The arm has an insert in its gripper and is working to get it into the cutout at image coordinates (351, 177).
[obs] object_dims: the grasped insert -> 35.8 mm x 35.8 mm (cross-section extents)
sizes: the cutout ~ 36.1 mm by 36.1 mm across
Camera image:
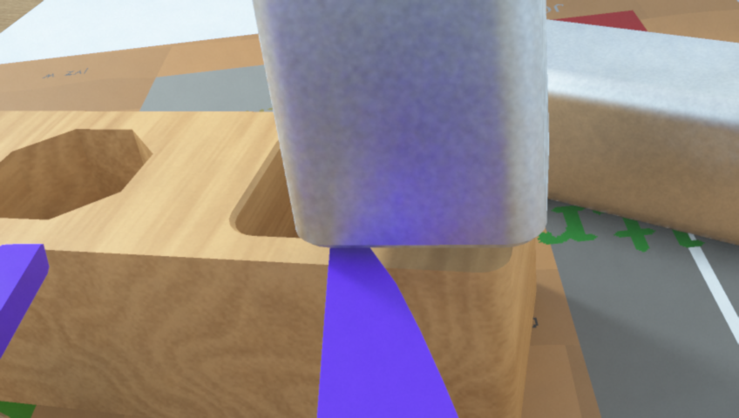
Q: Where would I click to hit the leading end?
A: (430, 190)

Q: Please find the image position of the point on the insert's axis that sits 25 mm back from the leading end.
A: (414, 33)

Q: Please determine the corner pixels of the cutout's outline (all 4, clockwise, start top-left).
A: (289, 128), (463, 129), (430, 240), (223, 231)

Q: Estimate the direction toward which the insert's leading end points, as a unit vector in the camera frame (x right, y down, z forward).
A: [0.12, 0.87, 0.48]

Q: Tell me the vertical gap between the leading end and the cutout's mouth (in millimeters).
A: 9.3 mm

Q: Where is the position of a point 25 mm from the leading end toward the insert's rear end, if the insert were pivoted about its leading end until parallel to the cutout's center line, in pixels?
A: (414, 39)

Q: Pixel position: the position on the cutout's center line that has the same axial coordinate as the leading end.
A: (344, 133)

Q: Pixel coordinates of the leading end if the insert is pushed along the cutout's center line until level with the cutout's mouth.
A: (434, 238)

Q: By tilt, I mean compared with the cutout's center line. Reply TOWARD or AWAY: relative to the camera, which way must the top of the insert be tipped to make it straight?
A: TOWARD

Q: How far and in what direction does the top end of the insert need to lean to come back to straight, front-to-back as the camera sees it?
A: 5° toward the camera

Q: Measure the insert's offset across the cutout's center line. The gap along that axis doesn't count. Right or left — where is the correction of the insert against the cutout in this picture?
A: Left

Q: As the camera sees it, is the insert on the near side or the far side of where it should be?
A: the near side

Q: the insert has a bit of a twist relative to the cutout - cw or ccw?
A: ccw

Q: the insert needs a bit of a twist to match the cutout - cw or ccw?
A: cw

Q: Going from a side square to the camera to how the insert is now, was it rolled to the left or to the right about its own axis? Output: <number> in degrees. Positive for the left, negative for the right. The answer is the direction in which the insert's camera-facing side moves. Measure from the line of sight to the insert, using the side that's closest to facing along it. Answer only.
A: +10
